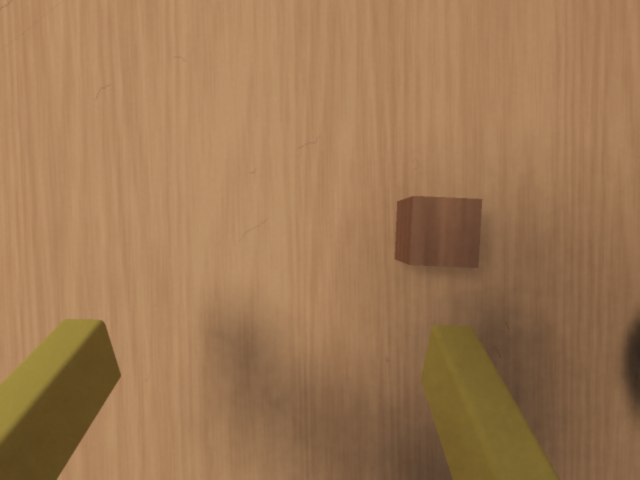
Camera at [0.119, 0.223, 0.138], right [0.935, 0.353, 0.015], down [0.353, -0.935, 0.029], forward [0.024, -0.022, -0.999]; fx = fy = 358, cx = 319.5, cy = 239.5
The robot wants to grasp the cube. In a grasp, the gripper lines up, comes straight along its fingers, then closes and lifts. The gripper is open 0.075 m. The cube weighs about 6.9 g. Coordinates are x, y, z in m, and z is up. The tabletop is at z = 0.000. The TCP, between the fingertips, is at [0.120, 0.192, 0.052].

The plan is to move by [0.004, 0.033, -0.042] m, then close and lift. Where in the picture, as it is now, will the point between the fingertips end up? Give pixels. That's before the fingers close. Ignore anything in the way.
[328, 230]

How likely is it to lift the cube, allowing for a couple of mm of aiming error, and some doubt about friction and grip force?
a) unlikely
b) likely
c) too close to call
a
